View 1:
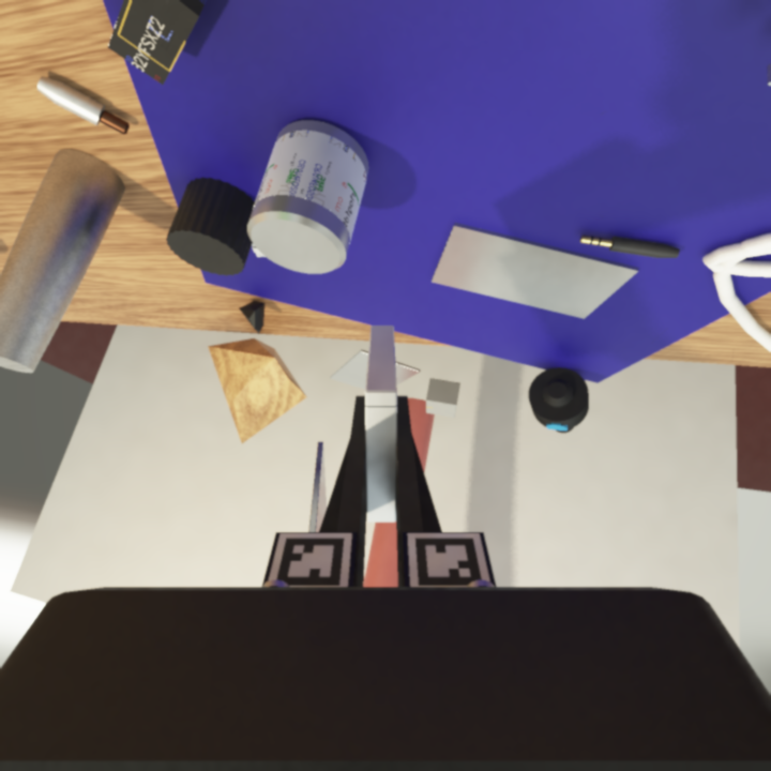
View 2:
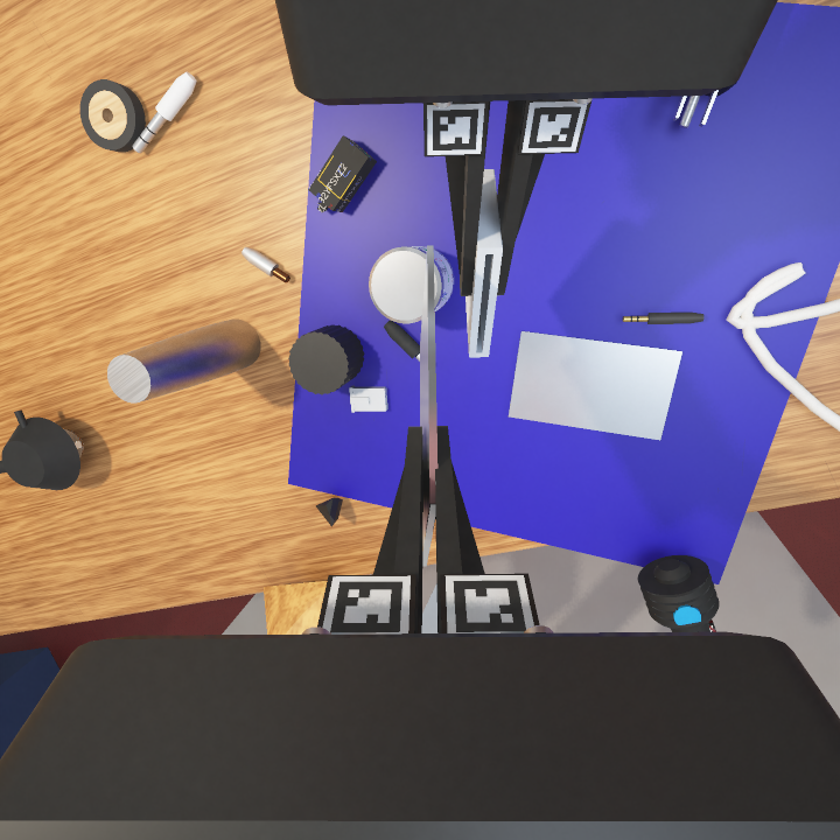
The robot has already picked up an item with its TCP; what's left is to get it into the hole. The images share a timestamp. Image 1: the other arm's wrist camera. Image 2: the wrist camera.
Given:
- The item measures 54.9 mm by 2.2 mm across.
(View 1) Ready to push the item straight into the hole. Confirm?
Not yet. Turn the item 4.0° counterclockwise, as seen from its rear end. Move the item 22.8 mm right and 4.6 mm farther from the camera. Then guide it straight in.
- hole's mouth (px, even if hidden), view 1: (382, 466)
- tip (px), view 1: (316, 480)
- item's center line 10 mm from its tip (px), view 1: (318, 504)
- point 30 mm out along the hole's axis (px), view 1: (382, 535)
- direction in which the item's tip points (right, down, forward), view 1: [0.00, -0.92, -0.39]
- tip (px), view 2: (425, 301)
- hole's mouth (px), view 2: (483, 309)
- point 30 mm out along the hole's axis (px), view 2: (488, 372)
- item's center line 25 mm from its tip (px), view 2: (426, 354)
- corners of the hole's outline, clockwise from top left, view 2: (485, 254), (493, 254), (482, 353), (476, 353)
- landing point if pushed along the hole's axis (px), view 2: (425, 298)
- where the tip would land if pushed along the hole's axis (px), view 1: (316, 476)

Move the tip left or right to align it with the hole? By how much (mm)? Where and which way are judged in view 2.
21.9 mm right

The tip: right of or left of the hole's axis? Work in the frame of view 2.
left
